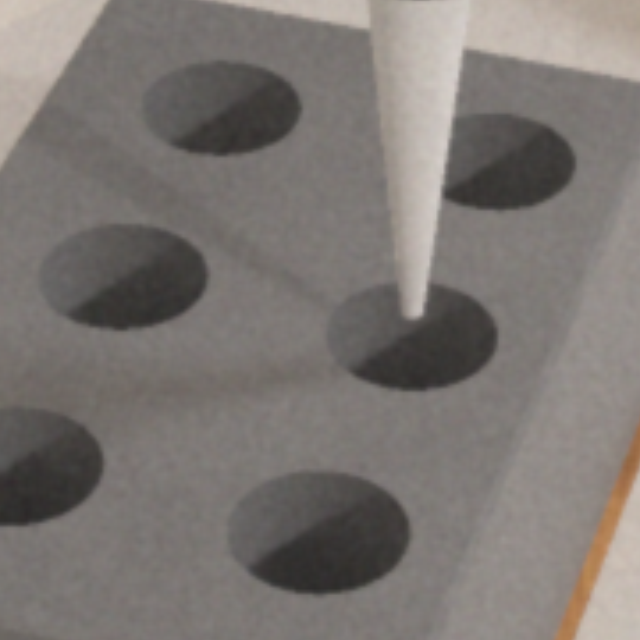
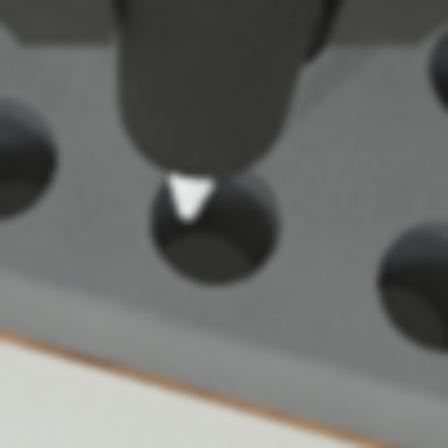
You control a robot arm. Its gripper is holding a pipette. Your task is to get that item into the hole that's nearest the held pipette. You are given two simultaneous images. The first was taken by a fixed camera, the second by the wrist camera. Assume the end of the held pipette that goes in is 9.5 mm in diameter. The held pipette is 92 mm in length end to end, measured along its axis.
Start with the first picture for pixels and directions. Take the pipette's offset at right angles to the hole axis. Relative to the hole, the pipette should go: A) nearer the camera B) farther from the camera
B
